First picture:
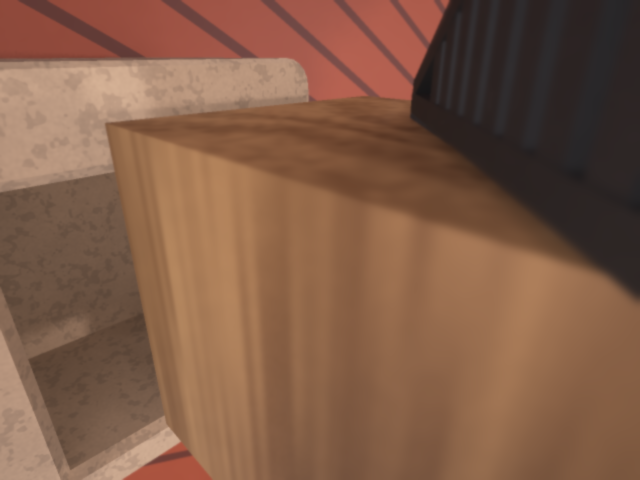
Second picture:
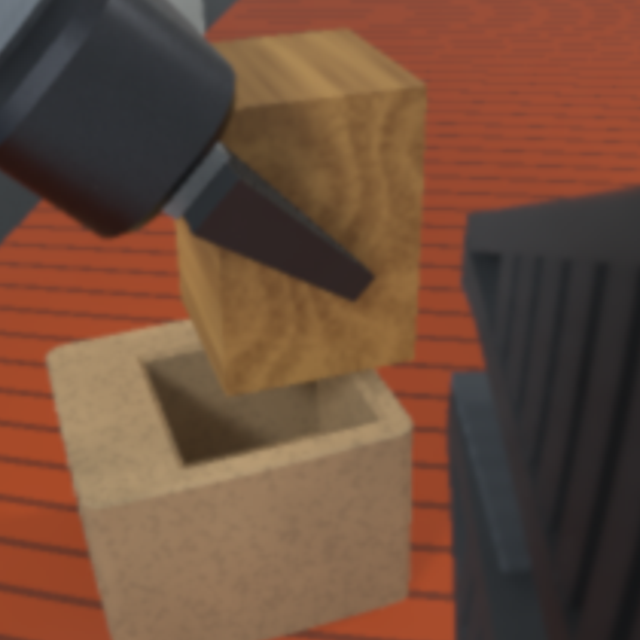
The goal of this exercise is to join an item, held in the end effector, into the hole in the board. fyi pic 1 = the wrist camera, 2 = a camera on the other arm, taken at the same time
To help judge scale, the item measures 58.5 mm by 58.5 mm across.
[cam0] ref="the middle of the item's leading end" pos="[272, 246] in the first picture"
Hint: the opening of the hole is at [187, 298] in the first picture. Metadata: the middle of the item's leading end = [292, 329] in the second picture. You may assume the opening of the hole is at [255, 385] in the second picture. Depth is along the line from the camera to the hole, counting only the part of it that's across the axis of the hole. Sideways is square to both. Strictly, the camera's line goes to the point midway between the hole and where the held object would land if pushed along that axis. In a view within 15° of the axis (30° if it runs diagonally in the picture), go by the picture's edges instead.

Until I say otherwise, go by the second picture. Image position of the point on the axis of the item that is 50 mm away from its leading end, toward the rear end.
[289, 184]
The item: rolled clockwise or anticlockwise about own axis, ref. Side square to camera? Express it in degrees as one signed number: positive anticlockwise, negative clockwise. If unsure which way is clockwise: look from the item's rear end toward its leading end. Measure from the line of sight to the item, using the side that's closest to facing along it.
+18
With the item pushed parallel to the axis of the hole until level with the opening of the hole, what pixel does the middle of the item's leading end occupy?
[293, 356]
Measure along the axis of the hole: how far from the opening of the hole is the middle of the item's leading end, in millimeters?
10.6 mm
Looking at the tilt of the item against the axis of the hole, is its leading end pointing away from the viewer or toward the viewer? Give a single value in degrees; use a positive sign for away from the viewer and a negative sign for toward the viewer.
0
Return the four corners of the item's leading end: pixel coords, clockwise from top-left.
[181, 300], [346, 271], [414, 360], [226, 397]
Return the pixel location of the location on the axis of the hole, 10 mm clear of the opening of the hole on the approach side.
[252, 359]
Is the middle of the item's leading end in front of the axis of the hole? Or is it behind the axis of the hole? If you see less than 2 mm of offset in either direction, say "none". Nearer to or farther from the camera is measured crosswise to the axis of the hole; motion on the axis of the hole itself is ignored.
Behind
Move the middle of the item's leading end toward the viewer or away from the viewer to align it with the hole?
Toward
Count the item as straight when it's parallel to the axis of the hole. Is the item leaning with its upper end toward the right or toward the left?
Its upper end is leaning toward the right.
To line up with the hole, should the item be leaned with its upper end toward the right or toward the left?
Its upper end should be leaned toward the left.
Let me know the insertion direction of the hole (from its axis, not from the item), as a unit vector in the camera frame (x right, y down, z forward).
[0.07, 0.90, 0.44]
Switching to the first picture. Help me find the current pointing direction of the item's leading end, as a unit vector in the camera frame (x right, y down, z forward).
[-0.72, -0.30, 0.63]
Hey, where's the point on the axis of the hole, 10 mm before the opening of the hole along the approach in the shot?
[210, 317]
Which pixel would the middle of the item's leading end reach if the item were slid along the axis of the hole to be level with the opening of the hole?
[244, 232]
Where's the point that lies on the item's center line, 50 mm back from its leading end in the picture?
[503, 356]
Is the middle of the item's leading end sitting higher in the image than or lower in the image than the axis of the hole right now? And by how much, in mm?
Higher, 19.2 mm
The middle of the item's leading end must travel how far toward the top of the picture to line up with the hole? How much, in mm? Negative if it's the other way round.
-19.2
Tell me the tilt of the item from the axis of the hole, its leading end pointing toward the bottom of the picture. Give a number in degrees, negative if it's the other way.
+1
